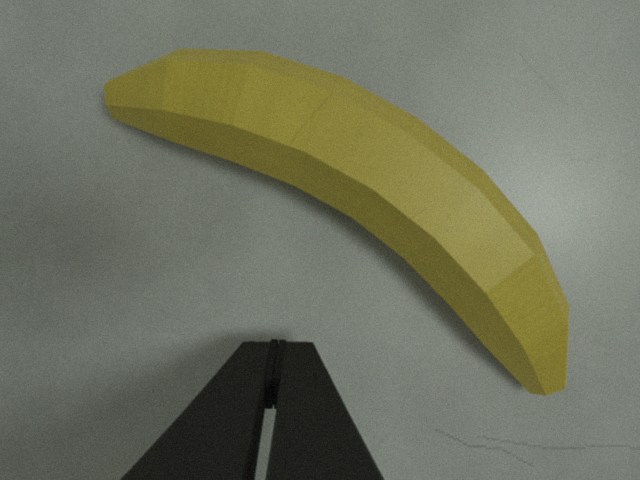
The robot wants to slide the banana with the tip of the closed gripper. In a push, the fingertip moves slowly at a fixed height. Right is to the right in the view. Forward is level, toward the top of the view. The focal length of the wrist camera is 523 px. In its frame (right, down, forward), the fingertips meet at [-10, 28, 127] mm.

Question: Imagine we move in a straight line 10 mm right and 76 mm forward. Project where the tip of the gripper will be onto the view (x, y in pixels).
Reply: [319, 38]

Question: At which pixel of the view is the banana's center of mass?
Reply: [372, 186]

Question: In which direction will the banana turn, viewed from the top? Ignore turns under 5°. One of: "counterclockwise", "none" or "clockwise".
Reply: clockwise

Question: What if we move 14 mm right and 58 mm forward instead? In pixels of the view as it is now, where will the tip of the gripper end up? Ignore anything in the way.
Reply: [337, 111]

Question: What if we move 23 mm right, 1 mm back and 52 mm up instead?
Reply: [410, 452]
